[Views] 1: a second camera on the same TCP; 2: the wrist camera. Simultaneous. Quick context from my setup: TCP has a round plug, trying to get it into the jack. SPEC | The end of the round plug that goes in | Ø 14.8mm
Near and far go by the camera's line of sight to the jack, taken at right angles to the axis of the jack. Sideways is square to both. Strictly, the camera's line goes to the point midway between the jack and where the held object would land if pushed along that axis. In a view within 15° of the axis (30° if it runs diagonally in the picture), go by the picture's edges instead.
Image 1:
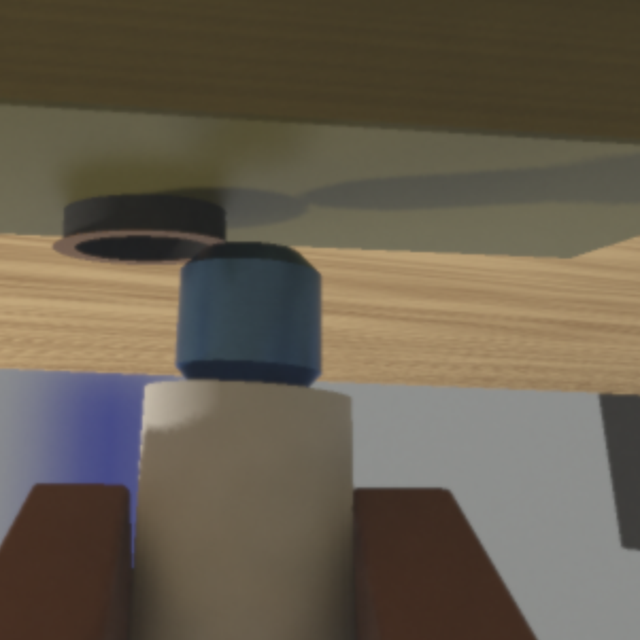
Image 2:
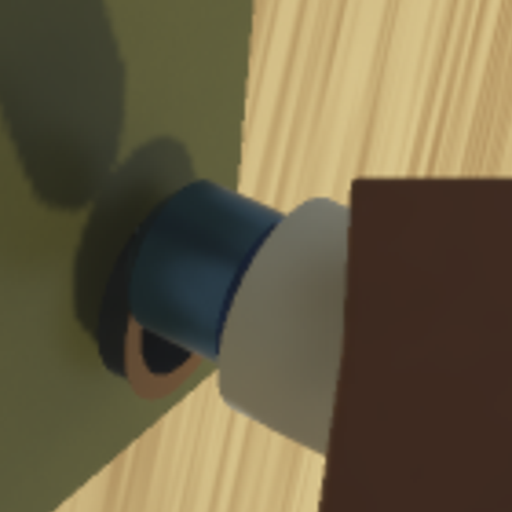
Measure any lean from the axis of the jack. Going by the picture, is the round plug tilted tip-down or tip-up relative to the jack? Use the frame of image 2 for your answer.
tip-up
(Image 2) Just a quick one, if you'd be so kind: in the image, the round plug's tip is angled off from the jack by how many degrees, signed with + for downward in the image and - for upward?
-4°
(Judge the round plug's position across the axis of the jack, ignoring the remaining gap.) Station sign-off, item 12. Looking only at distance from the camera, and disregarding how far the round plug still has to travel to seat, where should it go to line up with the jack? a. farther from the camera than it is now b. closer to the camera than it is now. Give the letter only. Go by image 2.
a
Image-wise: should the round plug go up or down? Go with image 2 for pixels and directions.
Down
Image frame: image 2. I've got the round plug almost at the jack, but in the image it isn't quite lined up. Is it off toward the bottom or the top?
top
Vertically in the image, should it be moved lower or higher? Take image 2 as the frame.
Lower
